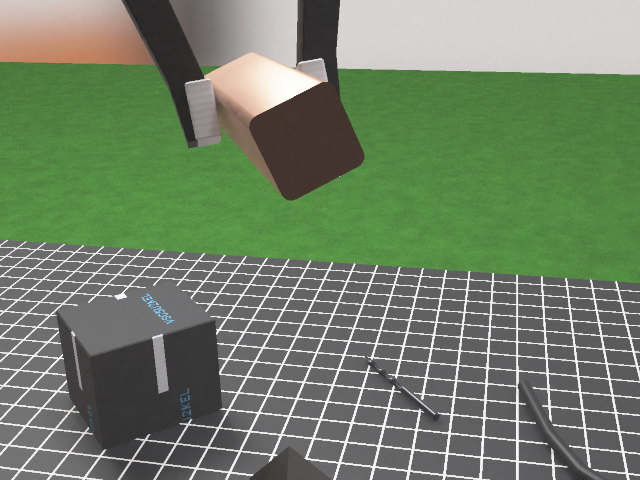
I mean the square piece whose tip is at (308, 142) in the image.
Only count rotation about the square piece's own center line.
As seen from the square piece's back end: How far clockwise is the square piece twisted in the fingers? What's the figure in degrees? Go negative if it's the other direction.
16

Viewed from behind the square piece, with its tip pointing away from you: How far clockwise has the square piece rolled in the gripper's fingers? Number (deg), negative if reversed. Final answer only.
16

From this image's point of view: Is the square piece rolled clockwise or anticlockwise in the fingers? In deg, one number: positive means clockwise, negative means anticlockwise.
-16

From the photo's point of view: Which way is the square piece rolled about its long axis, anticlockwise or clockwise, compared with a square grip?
Anticlockwise
